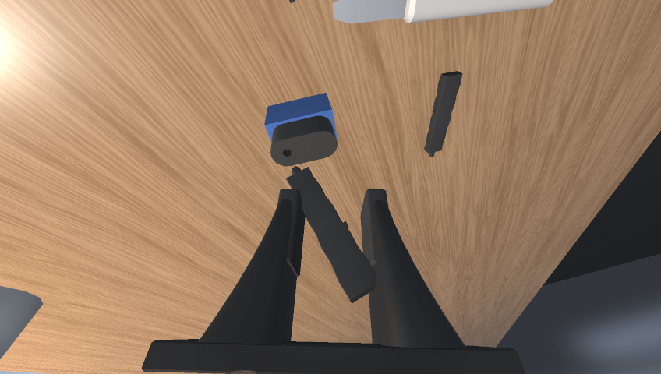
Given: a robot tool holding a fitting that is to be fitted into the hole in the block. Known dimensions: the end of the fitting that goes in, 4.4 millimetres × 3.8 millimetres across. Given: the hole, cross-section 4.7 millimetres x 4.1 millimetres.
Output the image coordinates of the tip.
[295, 169]

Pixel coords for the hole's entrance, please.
[287, 152]

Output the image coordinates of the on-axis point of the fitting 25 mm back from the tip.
[317, 208]

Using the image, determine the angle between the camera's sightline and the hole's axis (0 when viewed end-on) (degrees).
33°

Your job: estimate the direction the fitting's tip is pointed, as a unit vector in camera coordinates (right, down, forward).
[-0.45, -0.66, 0.60]

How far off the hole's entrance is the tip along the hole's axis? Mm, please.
11 mm

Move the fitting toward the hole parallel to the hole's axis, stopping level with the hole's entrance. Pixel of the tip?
[294, 156]

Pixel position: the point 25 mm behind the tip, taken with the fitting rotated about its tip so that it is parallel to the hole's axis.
[296, 209]

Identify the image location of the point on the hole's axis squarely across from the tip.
[287, 166]

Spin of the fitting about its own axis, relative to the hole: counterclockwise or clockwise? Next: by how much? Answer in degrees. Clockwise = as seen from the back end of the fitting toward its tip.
Unclear from this view: probably between 17° clockwise and 14° counterclockwise. I'd look again from closer, or from another side.

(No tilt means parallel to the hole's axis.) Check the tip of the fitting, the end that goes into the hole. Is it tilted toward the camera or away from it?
Toward the camera

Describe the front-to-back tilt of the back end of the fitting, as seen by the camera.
Leaning away from the camera

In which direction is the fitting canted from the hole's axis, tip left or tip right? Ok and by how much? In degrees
Left, 19°

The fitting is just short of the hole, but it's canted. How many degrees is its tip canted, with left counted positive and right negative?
+19°

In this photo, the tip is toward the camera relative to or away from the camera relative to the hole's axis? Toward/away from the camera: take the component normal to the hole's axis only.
Away
